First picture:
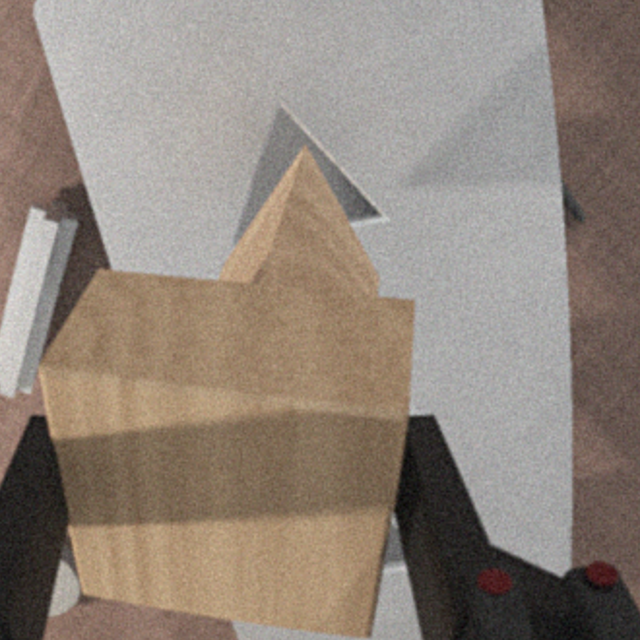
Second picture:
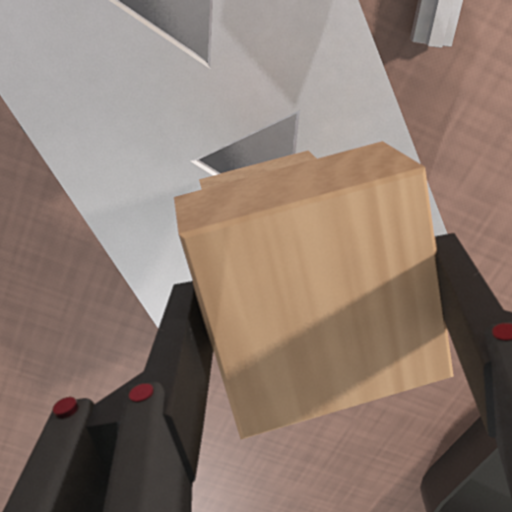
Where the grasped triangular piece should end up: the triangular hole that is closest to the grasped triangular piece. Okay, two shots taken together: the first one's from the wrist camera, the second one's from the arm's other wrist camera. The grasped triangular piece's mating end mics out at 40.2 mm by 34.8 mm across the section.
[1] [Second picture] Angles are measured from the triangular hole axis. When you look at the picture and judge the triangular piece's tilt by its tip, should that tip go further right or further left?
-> The tip should go further right.
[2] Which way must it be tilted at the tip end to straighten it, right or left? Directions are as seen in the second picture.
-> right
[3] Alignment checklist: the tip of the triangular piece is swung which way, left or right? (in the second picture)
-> left
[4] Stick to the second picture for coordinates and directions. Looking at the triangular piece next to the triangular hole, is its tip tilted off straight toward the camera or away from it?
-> Its tip is tilted off away from the camera.
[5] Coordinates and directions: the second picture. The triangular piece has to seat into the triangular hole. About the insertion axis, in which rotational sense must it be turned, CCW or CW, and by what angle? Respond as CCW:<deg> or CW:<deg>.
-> CCW:13
